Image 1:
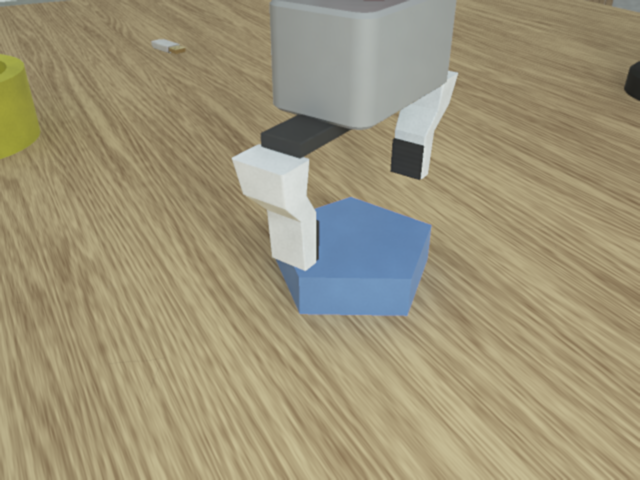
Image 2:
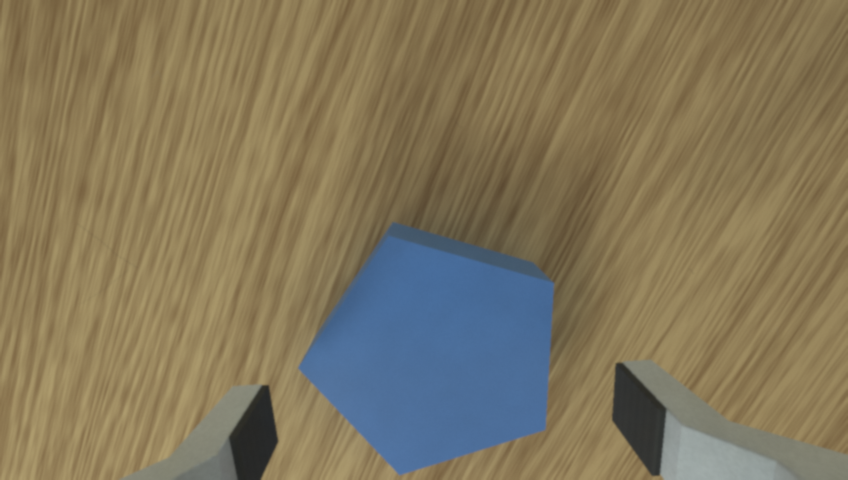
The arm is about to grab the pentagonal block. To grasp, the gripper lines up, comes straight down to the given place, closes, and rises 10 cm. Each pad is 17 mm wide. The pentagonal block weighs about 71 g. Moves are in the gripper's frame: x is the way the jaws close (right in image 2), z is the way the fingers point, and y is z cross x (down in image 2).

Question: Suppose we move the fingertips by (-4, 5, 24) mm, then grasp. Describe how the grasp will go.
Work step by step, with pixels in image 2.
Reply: Open fingertips: (289, 376) and (562, 359)
Their height above the table: 11 mm
Way in: clear.
The fingers overlap it by 9 mm from their tips.
Width at the pads: 73 mm
Once gripped, the pads press on it about 20° from head-on.
Weight: about 71 g
Center of mass: (435, 346), 7 mm horizontally from the middle of where it's gripped
The pads can hold that.
Answer: It's held firmly, and lifts cleanly.

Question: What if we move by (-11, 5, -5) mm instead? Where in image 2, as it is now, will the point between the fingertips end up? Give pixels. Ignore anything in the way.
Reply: (402, 434)

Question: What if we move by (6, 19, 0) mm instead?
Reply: (468, 463)

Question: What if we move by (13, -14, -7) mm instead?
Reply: (499, 365)

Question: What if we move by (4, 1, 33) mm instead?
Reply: (447, 342)

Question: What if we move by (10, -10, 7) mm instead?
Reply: (479, 351)
